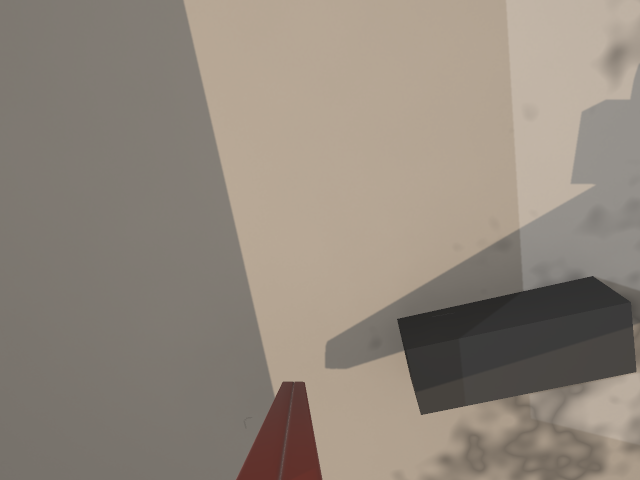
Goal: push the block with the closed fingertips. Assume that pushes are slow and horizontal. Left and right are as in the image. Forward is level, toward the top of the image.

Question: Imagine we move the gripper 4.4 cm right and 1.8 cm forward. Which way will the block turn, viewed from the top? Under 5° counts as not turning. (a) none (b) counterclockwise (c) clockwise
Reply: c

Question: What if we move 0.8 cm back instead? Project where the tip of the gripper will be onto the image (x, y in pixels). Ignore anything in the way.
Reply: (294, 416)
